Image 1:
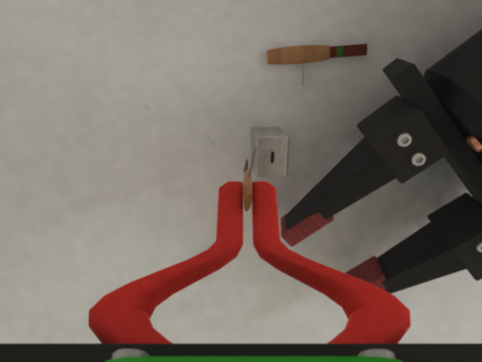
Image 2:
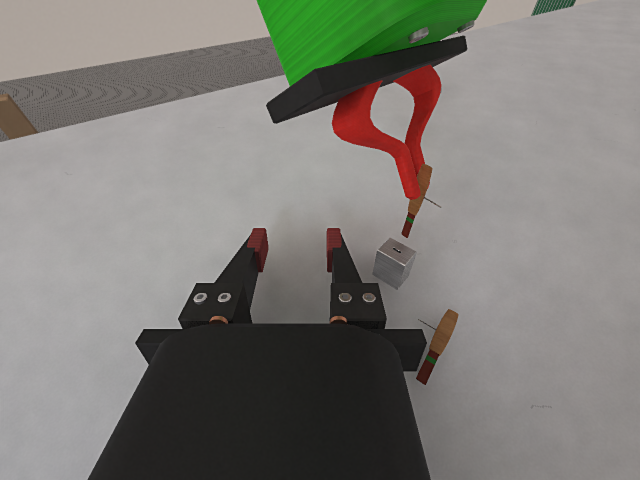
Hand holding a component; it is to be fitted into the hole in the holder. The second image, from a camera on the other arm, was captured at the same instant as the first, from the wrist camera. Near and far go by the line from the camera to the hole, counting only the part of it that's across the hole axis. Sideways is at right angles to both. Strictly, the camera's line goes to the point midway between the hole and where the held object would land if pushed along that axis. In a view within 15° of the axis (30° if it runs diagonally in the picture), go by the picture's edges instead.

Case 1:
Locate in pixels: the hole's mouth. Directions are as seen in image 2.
(397, 250)
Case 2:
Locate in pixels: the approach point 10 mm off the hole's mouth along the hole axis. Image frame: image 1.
(277, 165)
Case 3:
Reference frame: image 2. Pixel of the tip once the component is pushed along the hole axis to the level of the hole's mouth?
(403, 237)
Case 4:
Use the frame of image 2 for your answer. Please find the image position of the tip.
(404, 235)
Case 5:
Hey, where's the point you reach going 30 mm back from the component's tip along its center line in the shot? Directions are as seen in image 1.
(247, 194)
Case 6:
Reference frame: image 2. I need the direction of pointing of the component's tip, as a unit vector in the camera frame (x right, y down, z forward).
[-0.04, 0.73, 0.69]
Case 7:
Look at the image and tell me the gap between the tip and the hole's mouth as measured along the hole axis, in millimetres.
1.3 mm
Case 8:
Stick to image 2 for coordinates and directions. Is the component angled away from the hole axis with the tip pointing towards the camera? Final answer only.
Yes
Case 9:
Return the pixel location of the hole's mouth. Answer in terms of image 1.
(272, 157)
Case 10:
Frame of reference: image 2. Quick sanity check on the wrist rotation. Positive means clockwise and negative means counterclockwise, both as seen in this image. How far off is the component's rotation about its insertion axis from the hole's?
11.7°
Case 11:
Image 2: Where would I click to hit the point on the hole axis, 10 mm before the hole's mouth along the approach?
(401, 235)
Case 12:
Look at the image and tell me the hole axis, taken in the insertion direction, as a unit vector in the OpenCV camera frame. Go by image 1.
[-0.08, -0.30, 0.95]
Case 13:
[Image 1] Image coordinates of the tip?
(246, 164)
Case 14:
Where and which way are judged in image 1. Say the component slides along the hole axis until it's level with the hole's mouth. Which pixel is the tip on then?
(245, 163)
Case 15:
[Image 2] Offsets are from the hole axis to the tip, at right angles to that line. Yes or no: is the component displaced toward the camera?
No
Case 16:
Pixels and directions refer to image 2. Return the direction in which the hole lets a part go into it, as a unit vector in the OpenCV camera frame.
[0.02, 0.69, 0.72]
